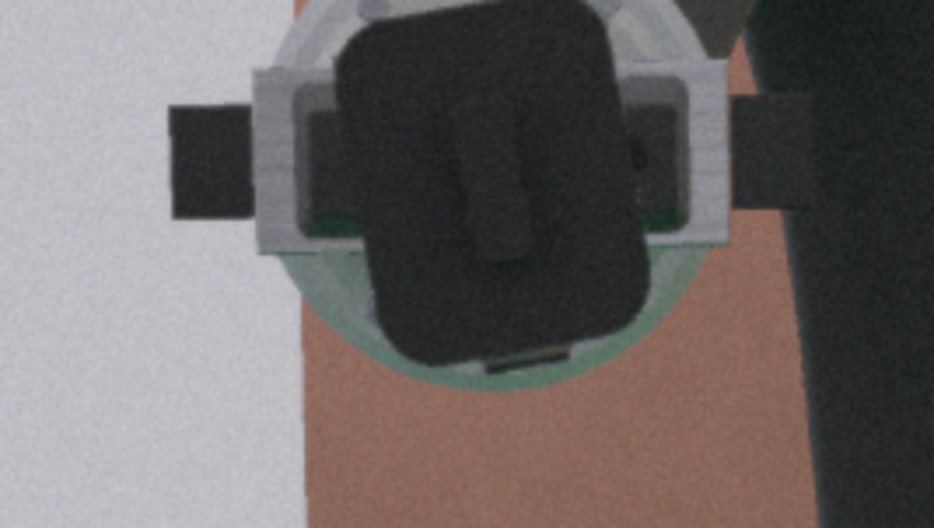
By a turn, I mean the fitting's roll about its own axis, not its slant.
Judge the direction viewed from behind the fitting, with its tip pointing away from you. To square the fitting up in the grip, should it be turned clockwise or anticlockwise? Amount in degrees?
anticlockwise, 9.2 degrees
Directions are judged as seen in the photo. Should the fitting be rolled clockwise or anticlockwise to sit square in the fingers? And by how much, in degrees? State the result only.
clockwise, 9.2 degrees
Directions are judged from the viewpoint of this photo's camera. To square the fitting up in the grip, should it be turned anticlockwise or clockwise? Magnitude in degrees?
clockwise, 9.2 degrees
